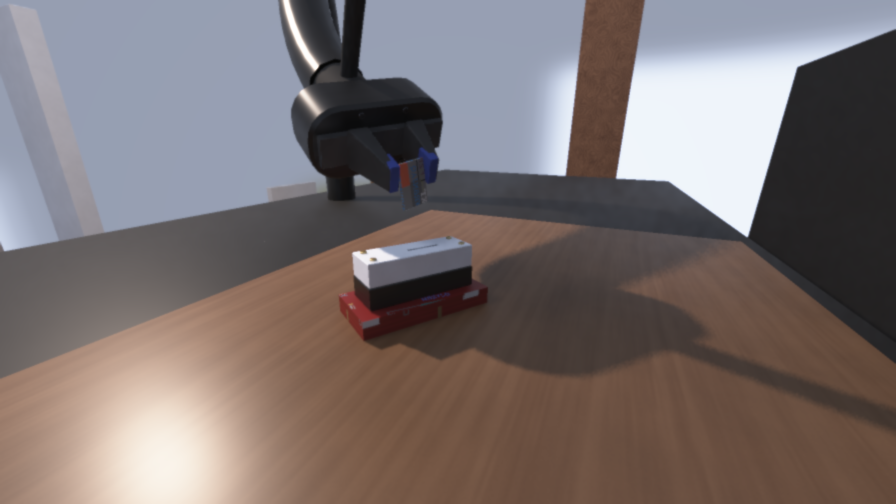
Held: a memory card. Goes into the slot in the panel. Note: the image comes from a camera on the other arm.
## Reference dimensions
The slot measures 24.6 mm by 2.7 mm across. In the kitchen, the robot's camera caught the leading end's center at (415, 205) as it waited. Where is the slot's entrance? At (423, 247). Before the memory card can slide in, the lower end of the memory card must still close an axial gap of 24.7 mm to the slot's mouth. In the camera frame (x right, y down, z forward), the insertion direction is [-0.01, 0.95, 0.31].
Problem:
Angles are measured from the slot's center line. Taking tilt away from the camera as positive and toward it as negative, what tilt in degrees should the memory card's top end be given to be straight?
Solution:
+7.6°
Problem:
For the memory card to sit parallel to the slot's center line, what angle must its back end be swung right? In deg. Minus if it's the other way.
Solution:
5.5
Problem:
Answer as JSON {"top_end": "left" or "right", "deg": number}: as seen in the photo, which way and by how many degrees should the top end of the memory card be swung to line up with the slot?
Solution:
{"top_end": "right", "deg": 5.5}
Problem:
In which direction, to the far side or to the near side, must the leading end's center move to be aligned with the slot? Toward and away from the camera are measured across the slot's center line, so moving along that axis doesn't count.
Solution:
Near side
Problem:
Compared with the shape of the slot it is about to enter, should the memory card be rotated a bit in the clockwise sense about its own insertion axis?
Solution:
Yes
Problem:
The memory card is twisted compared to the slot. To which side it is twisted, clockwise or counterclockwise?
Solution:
Counterclockwise
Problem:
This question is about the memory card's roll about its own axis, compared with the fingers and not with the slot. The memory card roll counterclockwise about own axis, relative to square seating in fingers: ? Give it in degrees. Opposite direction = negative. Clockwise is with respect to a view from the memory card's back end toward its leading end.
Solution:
17.7
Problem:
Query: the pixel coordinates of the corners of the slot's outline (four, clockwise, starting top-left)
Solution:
(406, 249), (437, 244), (439, 245), (408, 250)
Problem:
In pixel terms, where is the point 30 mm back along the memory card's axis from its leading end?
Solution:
(410, 163)
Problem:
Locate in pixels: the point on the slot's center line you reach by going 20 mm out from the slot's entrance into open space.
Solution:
(423, 218)
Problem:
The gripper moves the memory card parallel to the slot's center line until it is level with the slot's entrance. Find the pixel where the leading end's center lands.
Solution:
(416, 238)
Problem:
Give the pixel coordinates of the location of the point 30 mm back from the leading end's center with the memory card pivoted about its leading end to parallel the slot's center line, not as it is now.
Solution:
(414, 162)
